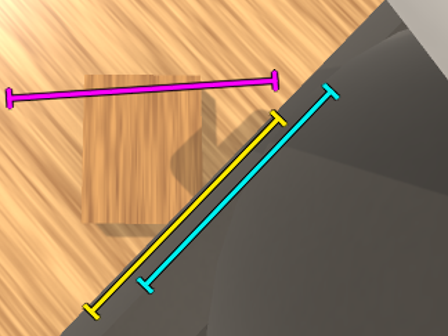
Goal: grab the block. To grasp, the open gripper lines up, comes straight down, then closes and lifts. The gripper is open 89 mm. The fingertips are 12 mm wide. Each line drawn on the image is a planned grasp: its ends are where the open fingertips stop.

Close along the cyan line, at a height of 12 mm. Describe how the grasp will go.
It slips out as the fingers close.
